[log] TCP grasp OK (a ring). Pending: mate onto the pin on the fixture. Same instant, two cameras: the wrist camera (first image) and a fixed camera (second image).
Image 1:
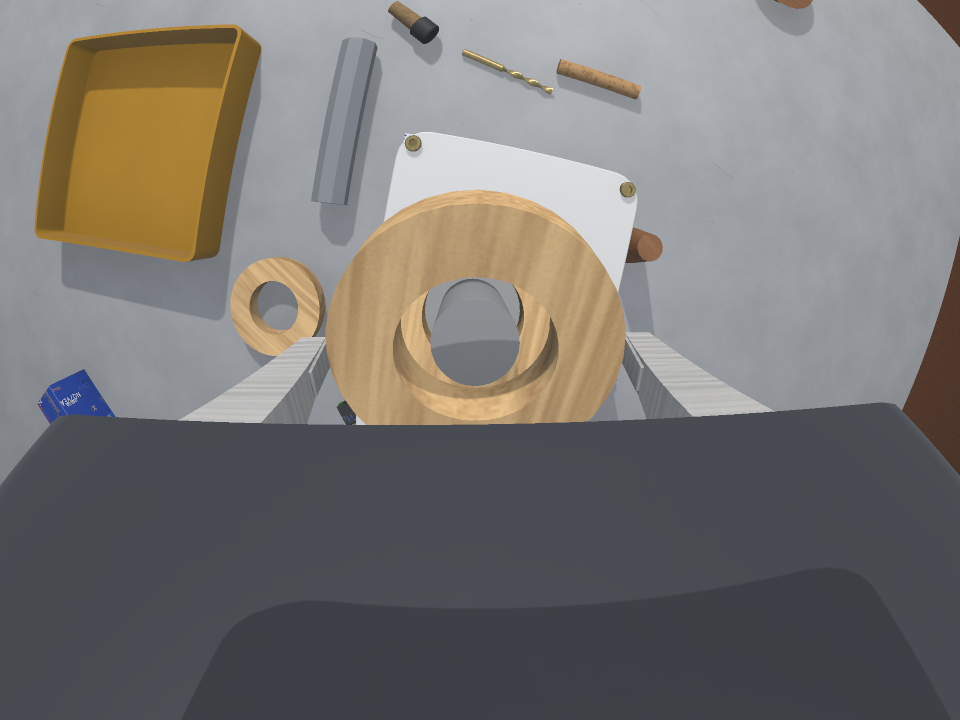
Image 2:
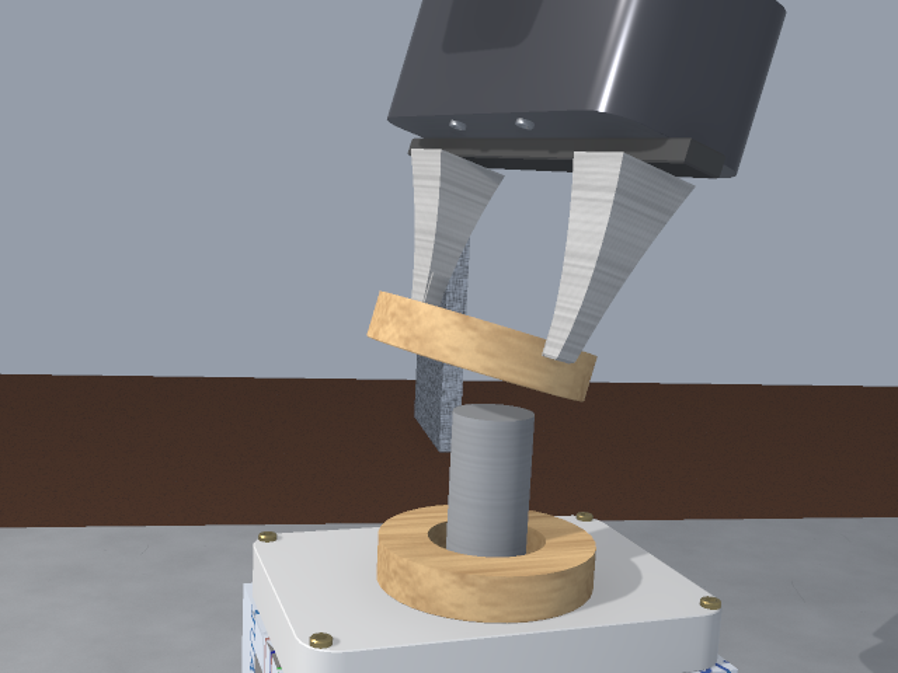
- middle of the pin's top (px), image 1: (475, 343)
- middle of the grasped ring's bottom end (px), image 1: (475, 326)
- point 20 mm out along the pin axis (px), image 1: (476, 364)
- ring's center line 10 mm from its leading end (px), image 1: (475, 347)
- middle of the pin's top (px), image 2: (493, 412)
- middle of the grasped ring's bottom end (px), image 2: (474, 368)
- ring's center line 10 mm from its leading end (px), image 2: (484, 335)
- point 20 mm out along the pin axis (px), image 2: (497, 345)
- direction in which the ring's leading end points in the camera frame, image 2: [-0.29, 0.96, 0.02]
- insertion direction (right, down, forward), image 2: [-0.05, 0.99, 0.15]
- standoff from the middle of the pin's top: 13 mm
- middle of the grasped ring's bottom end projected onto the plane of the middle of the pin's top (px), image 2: (472, 414)
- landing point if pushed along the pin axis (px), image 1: (474, 315)
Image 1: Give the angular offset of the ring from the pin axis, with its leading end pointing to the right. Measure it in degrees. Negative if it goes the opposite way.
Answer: 1
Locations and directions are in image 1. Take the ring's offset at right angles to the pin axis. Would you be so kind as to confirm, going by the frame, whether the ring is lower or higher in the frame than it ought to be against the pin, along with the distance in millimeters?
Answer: Higher, 8 mm
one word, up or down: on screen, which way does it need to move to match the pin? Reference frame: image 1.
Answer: down
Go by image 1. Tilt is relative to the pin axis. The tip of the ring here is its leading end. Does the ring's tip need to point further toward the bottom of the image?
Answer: Yes
